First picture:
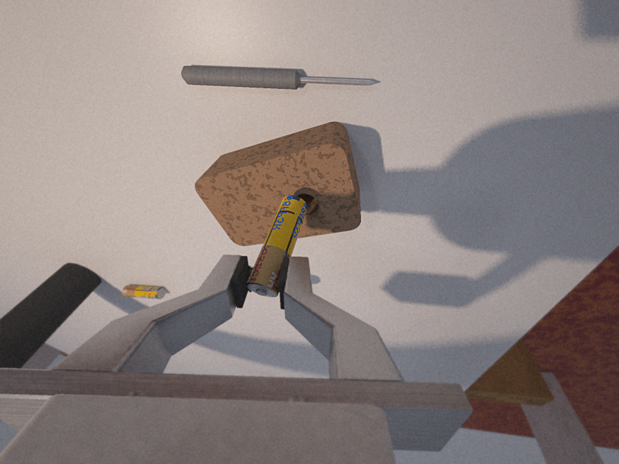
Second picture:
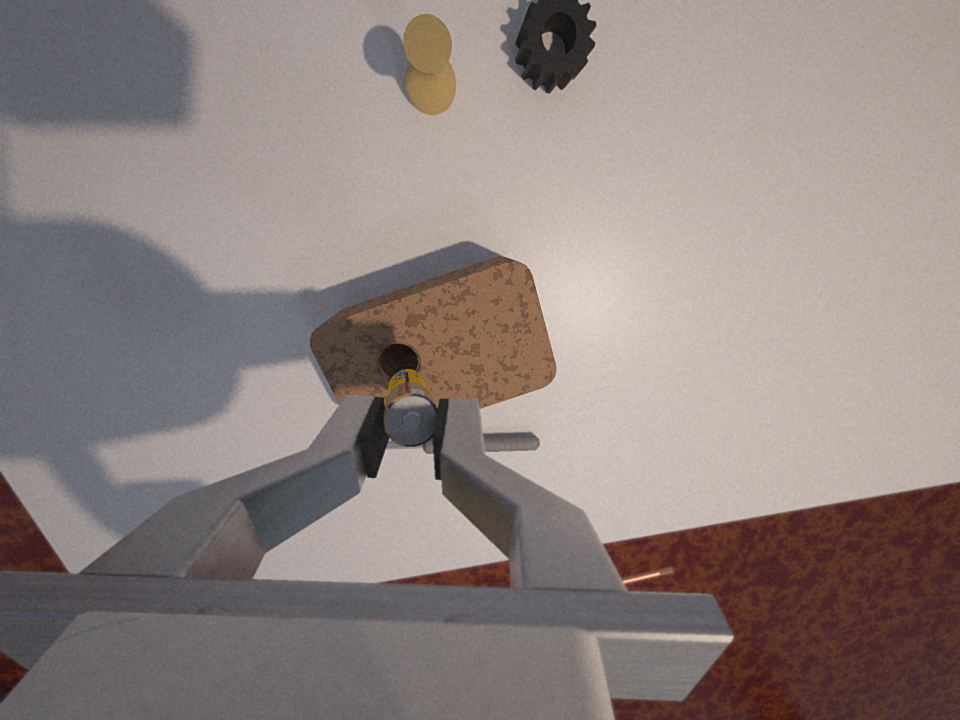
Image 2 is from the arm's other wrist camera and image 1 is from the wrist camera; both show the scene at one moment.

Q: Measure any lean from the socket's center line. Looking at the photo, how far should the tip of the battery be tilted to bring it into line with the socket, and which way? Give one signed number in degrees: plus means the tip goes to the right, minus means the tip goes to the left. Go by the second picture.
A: 3°

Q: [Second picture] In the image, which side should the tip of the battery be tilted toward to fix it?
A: Right

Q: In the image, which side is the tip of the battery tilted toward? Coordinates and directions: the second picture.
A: Left

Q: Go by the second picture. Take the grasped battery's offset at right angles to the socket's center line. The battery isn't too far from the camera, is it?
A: Yes, it is.

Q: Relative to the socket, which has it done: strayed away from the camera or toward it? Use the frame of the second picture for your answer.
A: away

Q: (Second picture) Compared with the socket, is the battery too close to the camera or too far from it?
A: Too far

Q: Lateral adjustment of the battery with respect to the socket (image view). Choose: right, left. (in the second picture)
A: Left

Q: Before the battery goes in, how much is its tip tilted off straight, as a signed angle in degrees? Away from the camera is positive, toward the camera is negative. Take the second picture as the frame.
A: +14°

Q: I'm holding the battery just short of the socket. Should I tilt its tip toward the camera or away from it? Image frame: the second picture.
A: Toward the camera.
